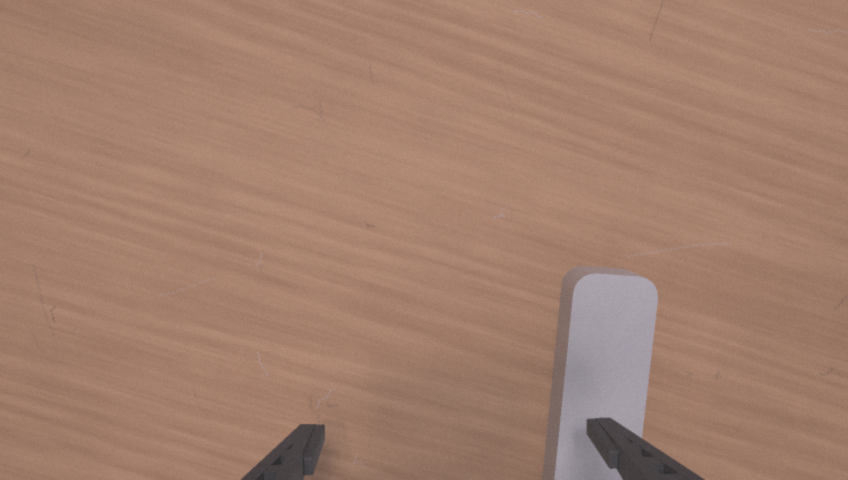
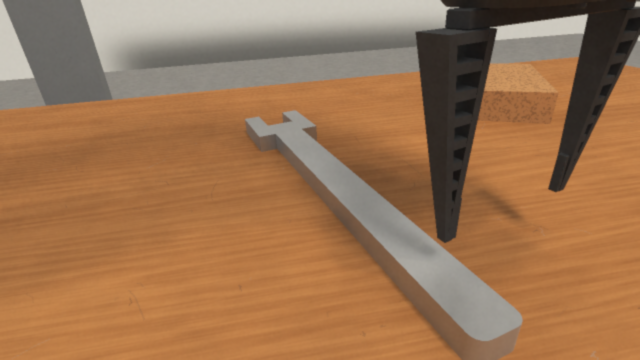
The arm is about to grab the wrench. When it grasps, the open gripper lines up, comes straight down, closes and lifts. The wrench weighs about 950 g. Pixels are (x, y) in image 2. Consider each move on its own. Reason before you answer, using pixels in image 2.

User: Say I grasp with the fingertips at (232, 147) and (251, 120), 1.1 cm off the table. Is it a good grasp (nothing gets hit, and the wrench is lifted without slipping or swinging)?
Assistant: Way in: clear.
The fingers overlap it by 0.4 cm from their tips.
They meet a corner or a slope.
That's too steep for friction to hold.
Answer: No

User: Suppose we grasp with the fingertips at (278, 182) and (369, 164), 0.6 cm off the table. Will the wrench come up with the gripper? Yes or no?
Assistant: Way in: clear.
The fingers overlap it by 0.8 cm from their tips.
Width at the pads: 2.5 cm
Once gripped, the pads press on it about 5° from head-on.
Weight: about 950 g
Center of mass: (323, 172), 0.1 cm horizontally from the middle of where it's gripped
The pads can hold that.
Answer: Yes

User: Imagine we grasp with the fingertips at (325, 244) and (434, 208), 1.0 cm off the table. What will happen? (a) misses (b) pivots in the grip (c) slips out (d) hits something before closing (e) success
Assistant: Way in: clear.
The fingers overlap it by 0.5 cm from their tips.
Width at the pads: 2.4 cm
Once gripped, the pads press on it head-on.
Weight: about 950 g
Center of mass: (323, 172), 8.0 cm horizontally from the middle of where it's gripped
That's more twist than the pads can resist.
Answer: b
